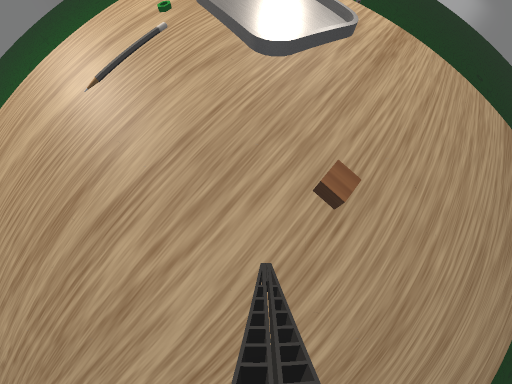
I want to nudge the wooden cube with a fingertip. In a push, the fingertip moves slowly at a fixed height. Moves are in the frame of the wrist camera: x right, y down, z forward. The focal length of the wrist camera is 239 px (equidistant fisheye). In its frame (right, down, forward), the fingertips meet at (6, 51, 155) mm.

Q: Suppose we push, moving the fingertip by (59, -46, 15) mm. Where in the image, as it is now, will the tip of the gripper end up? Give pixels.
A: (343, 199)

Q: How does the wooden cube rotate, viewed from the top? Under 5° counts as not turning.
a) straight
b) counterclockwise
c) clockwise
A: b
